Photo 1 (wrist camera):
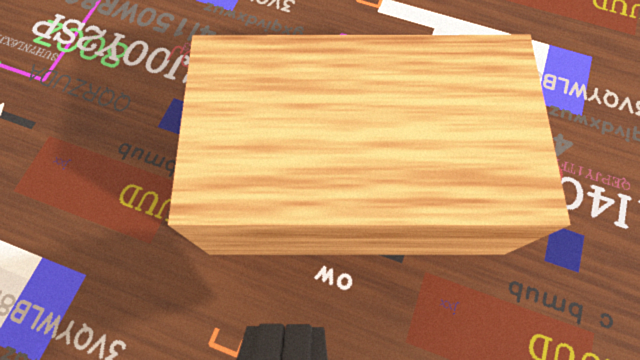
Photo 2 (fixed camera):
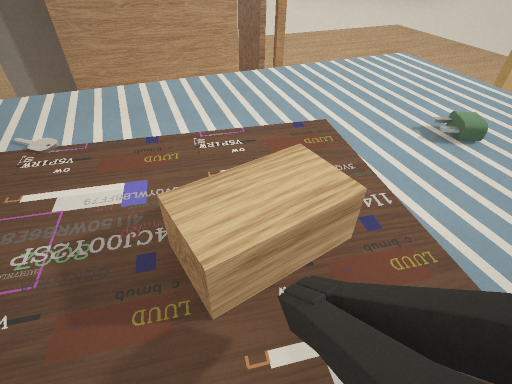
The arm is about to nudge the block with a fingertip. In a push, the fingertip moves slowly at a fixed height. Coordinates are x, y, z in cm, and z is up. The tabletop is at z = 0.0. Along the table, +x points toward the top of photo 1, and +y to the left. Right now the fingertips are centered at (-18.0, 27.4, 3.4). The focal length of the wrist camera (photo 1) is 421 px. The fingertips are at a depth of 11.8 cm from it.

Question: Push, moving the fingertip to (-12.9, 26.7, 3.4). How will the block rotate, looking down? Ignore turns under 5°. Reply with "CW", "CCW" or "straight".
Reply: CW

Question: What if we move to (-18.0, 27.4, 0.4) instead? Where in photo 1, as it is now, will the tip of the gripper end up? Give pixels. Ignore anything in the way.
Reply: (293, 346)

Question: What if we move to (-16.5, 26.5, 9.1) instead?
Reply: (314, 262)
